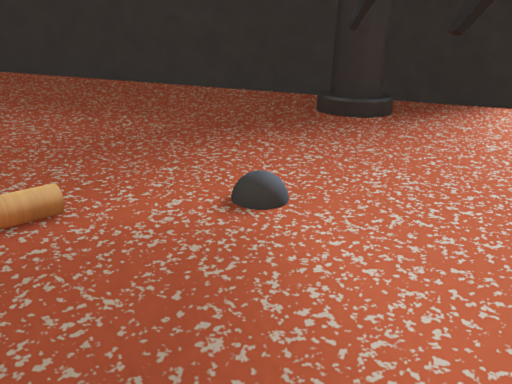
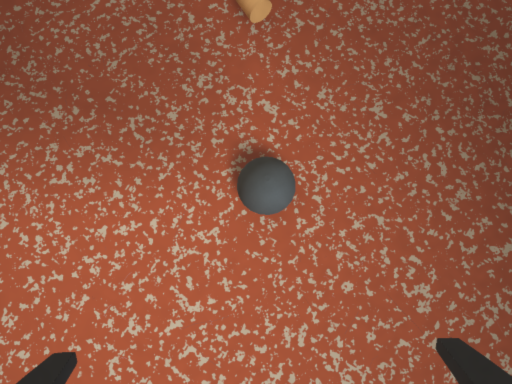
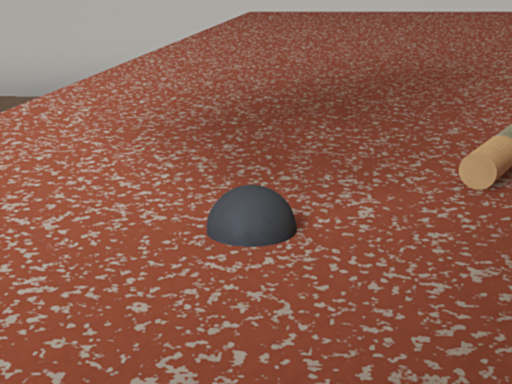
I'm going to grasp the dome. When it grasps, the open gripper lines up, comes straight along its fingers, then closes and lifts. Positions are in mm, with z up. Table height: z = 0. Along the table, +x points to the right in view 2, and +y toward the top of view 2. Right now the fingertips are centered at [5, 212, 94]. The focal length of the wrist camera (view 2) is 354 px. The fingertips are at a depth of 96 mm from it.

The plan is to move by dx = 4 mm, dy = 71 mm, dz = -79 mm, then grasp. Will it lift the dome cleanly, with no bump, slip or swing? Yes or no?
No
